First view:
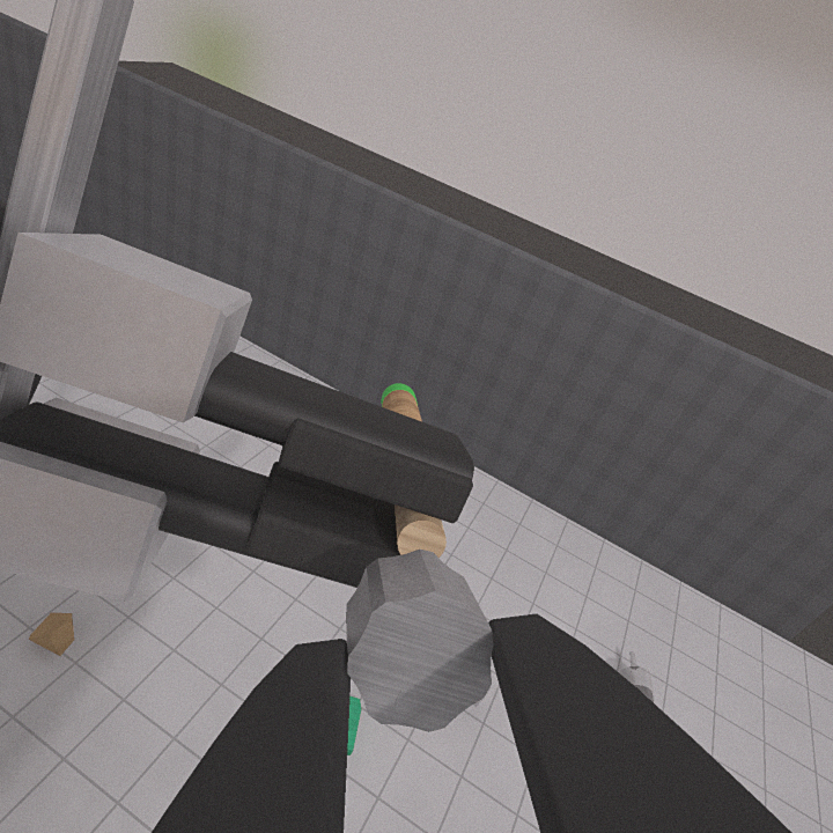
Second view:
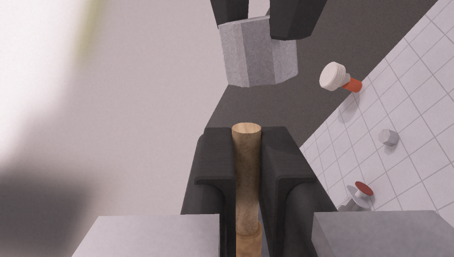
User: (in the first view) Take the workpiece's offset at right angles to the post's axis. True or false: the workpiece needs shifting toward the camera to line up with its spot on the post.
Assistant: True
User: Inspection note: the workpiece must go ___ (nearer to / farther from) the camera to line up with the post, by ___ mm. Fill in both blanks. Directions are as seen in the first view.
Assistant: Nearer to, 3 mm
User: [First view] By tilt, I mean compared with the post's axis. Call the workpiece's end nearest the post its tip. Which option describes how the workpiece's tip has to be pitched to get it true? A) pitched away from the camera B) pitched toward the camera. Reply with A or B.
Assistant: B
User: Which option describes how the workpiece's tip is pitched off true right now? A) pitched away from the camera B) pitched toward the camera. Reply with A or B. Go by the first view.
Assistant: A
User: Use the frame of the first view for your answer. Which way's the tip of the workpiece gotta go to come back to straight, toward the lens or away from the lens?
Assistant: Toward
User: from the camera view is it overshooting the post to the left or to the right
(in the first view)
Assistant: to the left
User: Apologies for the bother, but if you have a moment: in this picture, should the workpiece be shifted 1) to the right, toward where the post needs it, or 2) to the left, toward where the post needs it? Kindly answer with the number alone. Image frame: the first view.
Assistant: 1
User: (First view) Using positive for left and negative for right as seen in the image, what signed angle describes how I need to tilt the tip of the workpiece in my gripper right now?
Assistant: -4°
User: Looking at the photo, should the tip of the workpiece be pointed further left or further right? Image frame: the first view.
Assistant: It should be pointed further right.
